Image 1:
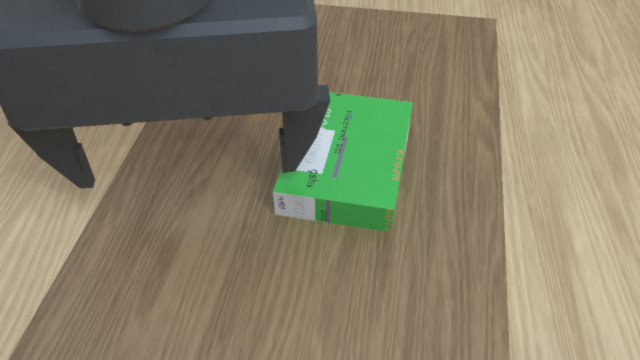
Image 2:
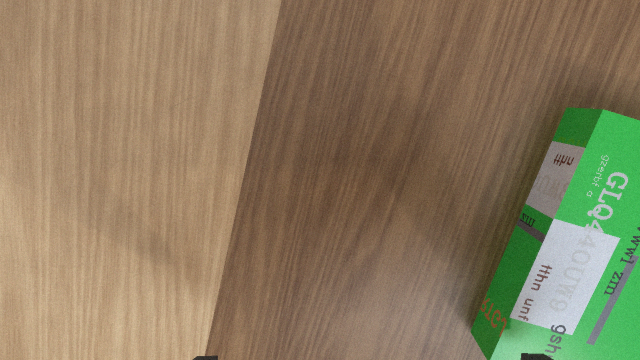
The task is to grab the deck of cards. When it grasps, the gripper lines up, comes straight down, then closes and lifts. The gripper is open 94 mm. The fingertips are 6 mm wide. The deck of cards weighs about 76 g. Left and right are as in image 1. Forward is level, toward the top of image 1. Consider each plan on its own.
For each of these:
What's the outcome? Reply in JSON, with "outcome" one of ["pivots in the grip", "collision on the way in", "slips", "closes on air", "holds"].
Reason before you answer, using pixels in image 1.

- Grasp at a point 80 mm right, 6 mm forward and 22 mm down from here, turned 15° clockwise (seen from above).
Open fingertips: (261, 187) and (434, 207)
Their height above the table: 4 mm
Way in: clear.
The fingers overlap it by 14 mm from their tips.
Width at the pads: 62 mm
Once gripped, the pads press on it head-on.
Weight: about 76 g
Center of mass: (347, 155), 27 mm horizontally from the middle of where it's gripped
The pads can hold that.
Answer: {"outcome": "holds"}

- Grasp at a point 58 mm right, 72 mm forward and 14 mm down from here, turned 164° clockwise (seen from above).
Open fingertips: (231, 128) and (376, 90)
Their height above the table: 12 mm
Way in: clear.
The fingers overlap it by 6 mm from their tips.
They meet a corner or a slope.
That's too steep for friction to hold.
Answer: {"outcome": "slips"}

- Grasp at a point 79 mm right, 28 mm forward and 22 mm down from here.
Open fingertips: (259, 175) and (426, 162)
Their height above the table: 4 mm
Way in: clear.
The fingers overlap it by 14 mm from their tips.
Width at the pads: 66 mm
Once gripped, the pads press on it about 20° from head-on.
Weight: about 76 g
Center of mass: (347, 155), 6 mm horizontally from the middle of where it's gripped
The pads can hold that.
Answer: {"outcome": "holds"}

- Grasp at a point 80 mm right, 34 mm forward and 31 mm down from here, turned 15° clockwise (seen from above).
Open fingertips: (265, 163) and (427, 179)
Their height above the table: -5 mm
Way in: a finger hits the table at (431, 170).
Answer: {"outcome": "collision on the way in"}

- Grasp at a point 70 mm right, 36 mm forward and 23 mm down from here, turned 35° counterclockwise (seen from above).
Open fingertips: (261, 199) and (385, 124)
Their height above the table: 3 mm
Way in: a finger hits the deck of cards at (386, 102).
Answer: {"outcome": "collision on the way in"}

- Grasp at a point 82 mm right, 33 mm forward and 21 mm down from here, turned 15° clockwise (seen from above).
Open fingertips: (266, 152) and (431, 168)
Their height above the table: 5 mm
Way in: clear.
The fingers overlap it by 12 mm from their tips.
Width at the pads: 62 mm
Once gripped, the pads press on it head-on.
Weight: about 76 g
Center of mass: (347, 155), 1 mm horizontally from the middle of where it's gripped
The pads can hold that.
Answer: {"outcome": "holds"}
